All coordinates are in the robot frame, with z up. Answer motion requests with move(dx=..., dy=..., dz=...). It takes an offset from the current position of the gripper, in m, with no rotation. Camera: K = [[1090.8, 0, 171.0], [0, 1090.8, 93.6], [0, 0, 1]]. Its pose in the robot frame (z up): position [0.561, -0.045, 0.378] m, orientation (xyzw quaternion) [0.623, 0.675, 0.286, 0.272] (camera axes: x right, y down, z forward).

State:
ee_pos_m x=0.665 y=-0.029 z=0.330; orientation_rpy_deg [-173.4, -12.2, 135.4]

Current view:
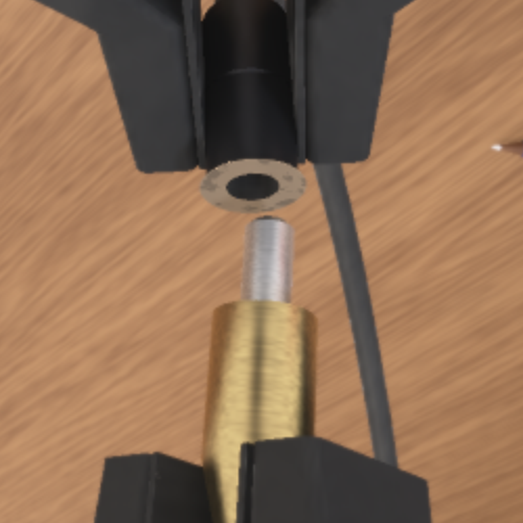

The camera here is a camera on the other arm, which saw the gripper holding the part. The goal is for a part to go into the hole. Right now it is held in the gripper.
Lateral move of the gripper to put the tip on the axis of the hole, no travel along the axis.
move(dx=-0.002, dy=-0.002, dz=0.000)

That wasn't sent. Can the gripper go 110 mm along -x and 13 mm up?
move(dx=-0.110, dy=0.000, dz=0.013)
